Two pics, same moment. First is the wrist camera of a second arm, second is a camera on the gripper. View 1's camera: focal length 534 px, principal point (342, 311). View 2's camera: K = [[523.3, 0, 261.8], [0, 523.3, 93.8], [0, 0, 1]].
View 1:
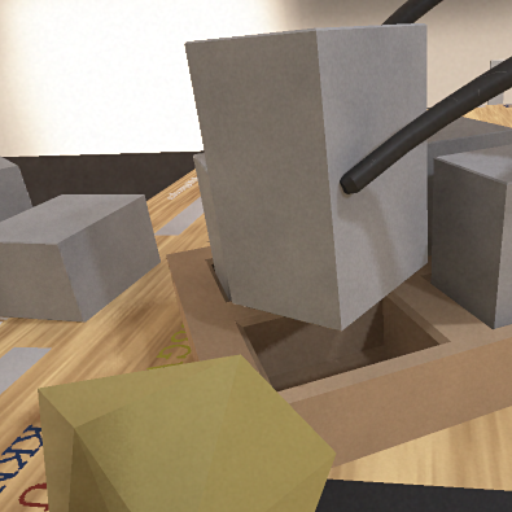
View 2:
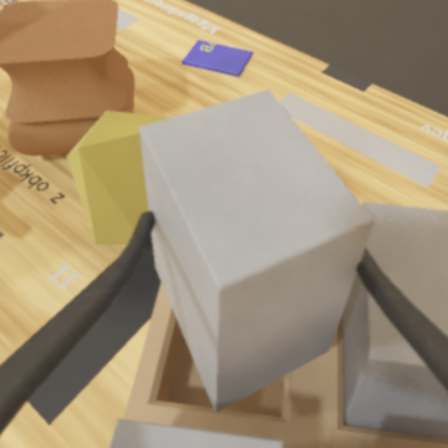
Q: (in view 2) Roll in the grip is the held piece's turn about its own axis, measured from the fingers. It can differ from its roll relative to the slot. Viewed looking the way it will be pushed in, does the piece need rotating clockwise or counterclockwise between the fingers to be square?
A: clockwise
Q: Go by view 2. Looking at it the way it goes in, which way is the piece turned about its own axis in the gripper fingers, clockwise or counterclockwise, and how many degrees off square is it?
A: 28° counterclockwise
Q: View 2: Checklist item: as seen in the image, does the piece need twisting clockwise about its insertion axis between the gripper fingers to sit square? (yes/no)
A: Yes
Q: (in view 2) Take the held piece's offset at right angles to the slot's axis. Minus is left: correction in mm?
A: -2.2 mm
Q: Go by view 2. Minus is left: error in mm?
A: 2.2 mm
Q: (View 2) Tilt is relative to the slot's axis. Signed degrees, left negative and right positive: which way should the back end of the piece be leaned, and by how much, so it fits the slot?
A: -2°
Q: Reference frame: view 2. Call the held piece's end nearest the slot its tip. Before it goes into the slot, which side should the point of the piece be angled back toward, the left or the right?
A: It should be angled back toward the right.
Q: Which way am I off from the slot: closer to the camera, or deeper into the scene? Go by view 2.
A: Closer to the camera.
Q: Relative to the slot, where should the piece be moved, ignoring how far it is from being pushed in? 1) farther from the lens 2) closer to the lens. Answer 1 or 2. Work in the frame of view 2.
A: 1
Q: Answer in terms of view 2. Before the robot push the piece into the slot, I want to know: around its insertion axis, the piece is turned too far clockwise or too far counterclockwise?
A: Too far counterclockwise
